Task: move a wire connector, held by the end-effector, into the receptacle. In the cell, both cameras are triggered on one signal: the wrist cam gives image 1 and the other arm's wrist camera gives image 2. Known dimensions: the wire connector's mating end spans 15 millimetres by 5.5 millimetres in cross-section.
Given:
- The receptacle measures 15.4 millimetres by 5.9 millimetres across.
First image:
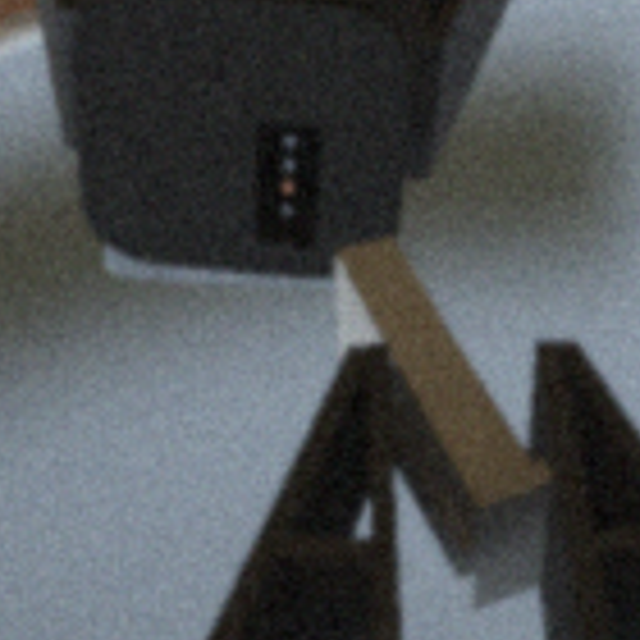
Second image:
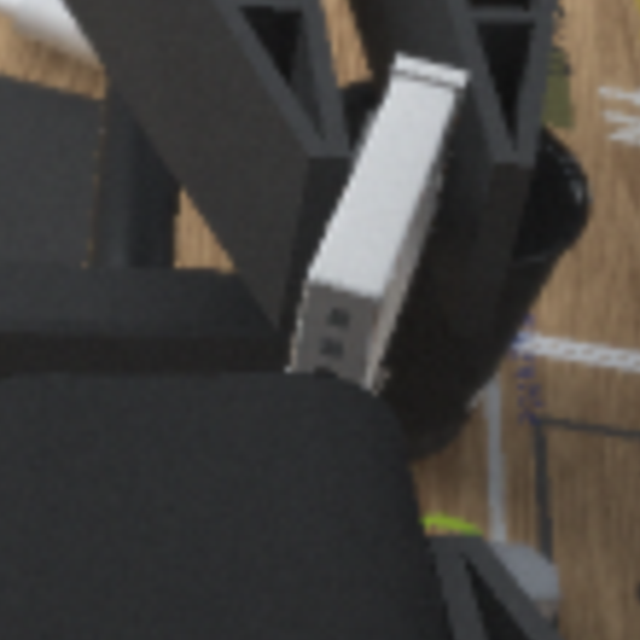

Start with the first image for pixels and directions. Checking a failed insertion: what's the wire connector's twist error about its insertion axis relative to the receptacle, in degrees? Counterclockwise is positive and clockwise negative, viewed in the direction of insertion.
4°

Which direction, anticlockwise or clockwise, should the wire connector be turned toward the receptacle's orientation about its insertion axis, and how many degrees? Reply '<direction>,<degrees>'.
clockwise,4

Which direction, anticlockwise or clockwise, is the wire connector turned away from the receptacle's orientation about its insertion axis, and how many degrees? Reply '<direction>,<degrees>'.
anticlockwise,4

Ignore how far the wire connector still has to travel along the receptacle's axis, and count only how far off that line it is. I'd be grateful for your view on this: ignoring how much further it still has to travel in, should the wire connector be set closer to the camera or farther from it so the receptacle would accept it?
closer

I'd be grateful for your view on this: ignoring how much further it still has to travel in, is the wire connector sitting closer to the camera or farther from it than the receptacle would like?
farther

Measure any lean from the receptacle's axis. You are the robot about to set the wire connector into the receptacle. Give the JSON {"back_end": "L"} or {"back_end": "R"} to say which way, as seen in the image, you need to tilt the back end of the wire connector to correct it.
{"back_end": "L"}

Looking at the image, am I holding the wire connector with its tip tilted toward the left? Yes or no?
Yes

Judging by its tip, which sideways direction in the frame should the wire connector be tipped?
Right

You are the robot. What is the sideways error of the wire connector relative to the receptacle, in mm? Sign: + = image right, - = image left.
+7.2 mm
